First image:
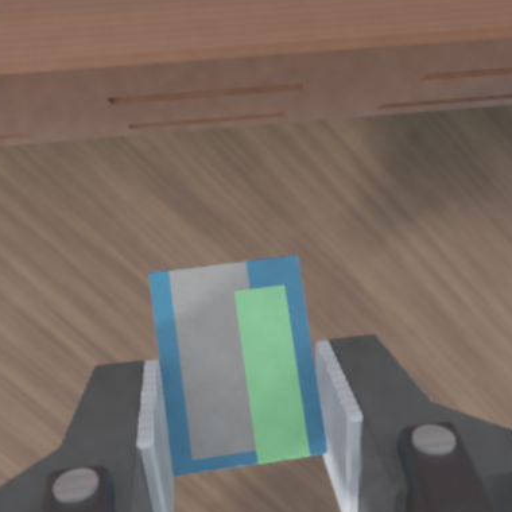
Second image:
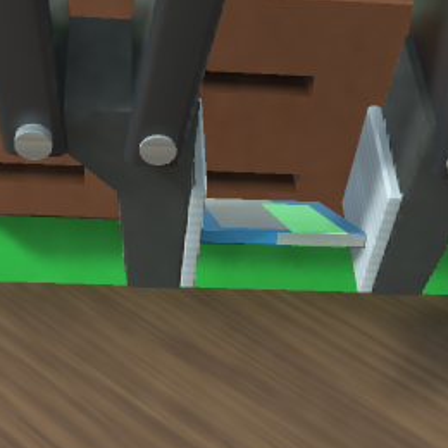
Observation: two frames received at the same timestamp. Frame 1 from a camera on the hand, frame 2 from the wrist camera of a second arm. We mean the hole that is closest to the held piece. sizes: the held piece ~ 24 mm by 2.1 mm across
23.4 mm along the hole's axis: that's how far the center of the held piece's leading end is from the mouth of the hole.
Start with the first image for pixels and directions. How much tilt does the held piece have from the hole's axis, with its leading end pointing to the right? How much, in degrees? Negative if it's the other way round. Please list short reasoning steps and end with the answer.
Leading end at [223, 264]
30 mm back along its center line: [249, 451]
If it were straight, that would be at [242, 438]
The difference has a component of 5.6 px to the right
At about 6.1 px/mm, that's 5.6 / 6.1 = 0.9 mm
Its tail end leans asin(0.9 / 30) = 2° that way, so its leading end points to the left
Answer: -2
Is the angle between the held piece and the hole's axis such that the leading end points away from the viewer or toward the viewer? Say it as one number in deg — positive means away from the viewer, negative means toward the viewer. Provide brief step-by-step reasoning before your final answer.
If it were straight, the held piece would be seen about 94° from end-on
It's seen about 75° from end-on
Its tail end leans 94 - 75 = 19° toward the viewer, so its leading end points away from the viewer
Answer: +19
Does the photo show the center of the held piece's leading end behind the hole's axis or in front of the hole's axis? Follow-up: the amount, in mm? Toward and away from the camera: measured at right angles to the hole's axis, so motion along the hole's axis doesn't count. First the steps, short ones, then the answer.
The first image: leading end at [223, 264], hole at [208, 120]
The second image: leading end at [249, 205], hole at [234, 181]
Let g be the gap along the axis, d the offset away from the first image's camera, and s the offset to the right in the first image
s ≈ 0.1 mm
In the first image it looks 21.9 mm out along the axis: 0.99 g + 0.16 d = 21.9
In the second image it looks 4.6 mm out along the axis: 0.45 g + 0.87 d + 0.22 s = 4.6
Solving: g = 23.2 mm, d = -6.7 mm
Answer: in front, 6.7 mm
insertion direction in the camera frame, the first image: [-0.09, -0.98, -0.20]
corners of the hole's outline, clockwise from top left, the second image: [168, 169], [301, 174], [298, 193], [166, 188]
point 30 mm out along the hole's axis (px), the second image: [250, 259]
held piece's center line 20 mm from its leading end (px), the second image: [269, 224]
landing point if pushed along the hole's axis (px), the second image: [237, 149]
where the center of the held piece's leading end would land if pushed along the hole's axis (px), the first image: [207, 112]
